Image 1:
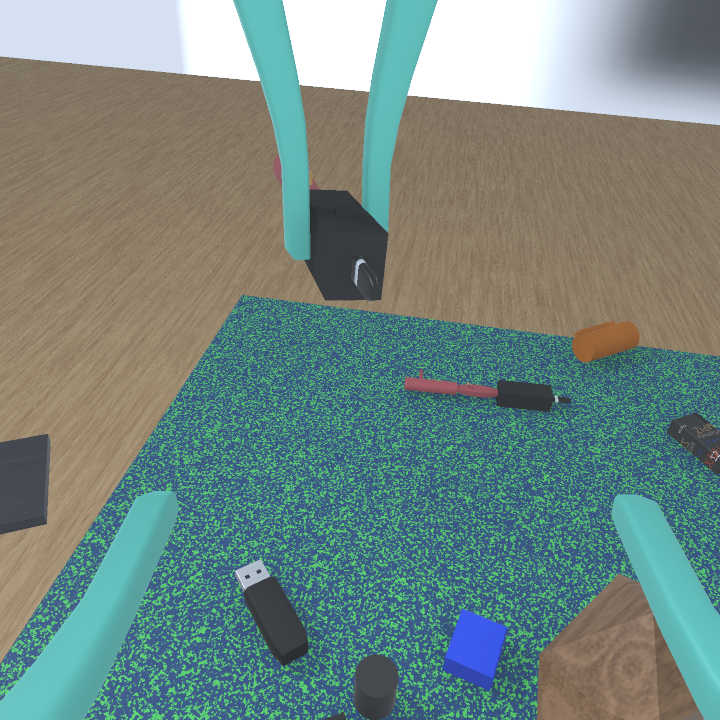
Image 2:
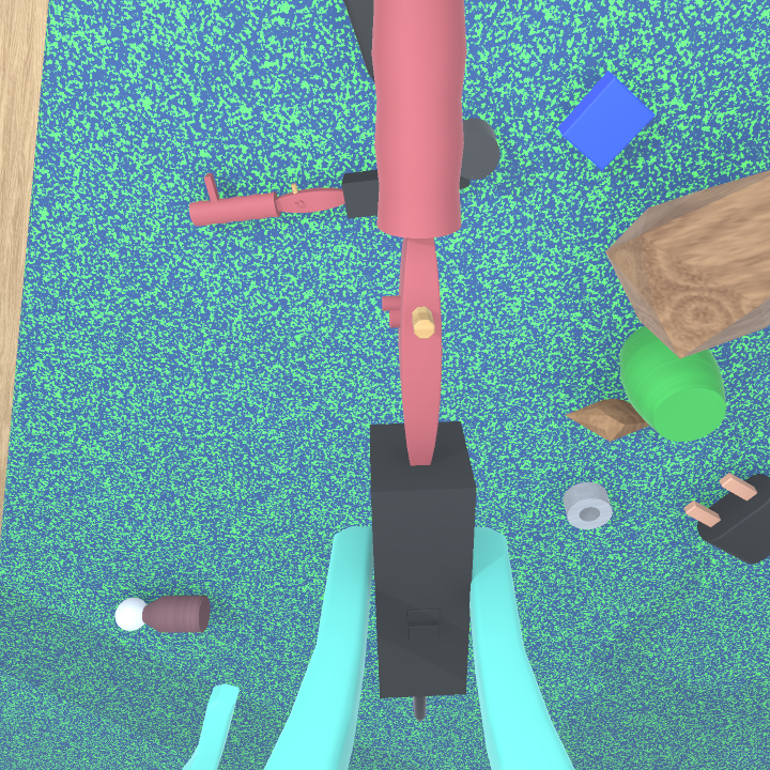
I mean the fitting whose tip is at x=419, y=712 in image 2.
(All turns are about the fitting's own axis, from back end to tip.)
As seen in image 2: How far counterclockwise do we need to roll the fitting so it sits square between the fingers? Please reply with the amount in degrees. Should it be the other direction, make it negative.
-4.2
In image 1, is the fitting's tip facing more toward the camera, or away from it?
toward
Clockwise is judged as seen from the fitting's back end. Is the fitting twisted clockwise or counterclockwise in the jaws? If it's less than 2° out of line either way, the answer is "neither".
counterclockwise
